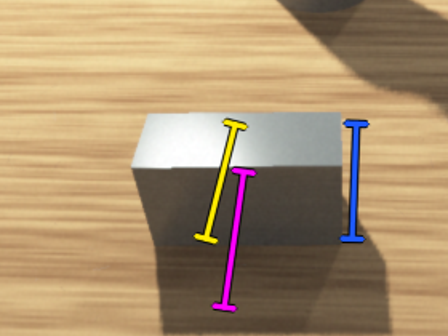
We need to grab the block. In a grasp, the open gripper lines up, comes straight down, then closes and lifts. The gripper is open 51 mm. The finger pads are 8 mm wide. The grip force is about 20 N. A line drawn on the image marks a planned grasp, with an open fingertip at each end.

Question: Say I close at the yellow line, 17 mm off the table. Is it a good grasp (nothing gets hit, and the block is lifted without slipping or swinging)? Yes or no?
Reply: Yes
